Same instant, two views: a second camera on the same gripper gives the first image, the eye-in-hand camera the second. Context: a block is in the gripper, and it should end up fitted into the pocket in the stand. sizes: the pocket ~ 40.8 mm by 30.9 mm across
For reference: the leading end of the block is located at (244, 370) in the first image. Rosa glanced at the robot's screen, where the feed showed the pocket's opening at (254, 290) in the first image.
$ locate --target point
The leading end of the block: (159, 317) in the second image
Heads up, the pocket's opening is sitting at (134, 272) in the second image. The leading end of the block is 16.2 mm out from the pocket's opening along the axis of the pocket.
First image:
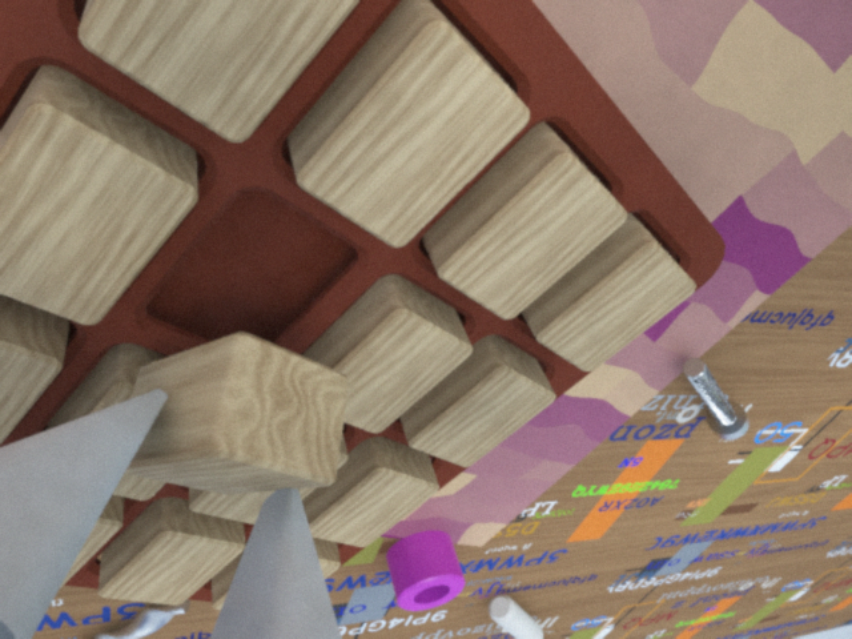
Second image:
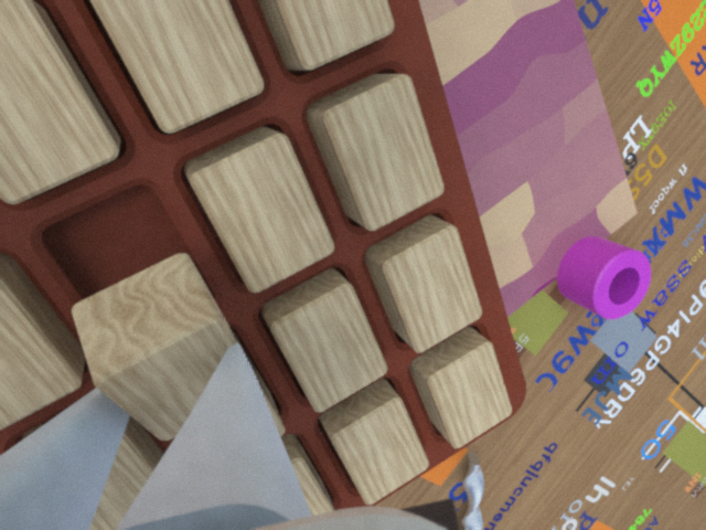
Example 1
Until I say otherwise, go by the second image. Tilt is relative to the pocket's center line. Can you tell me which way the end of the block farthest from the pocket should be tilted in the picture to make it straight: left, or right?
Left

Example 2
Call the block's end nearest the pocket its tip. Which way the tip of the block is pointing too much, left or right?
It points too much to the left.

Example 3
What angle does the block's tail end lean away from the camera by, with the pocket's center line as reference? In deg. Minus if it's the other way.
+25

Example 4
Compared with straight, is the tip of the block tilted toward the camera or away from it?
The tip is tilted 25° toward the camera.

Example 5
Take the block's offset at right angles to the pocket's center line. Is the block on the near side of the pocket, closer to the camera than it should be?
No

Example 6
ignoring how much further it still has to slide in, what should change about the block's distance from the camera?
make it closer

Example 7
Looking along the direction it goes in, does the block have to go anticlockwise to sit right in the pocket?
Yes
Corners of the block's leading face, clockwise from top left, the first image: (142, 365), (242, 330), (348, 375), (244, 399)
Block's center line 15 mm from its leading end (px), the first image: (229, 441)
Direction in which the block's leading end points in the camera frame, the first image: [0.08, -0.91, 0.42]
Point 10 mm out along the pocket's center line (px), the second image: (134, 285)
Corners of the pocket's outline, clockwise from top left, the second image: (32, 234), (148, 180), (221, 304), (121, 357)
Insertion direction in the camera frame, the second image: [-0.36, -0.32, 0.88]
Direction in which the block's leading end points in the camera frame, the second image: [-0.51, -0.66, 0.54]
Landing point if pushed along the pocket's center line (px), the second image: (157, 294)
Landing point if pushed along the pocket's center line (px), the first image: (239, 318)

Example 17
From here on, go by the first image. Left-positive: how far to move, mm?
-3.9 mm

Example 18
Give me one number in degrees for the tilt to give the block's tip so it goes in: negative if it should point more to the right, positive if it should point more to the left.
+16°

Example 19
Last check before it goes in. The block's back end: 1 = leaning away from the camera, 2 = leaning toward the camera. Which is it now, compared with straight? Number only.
1

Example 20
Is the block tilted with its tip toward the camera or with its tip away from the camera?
It's tilted 24° with its tip toward the camera.
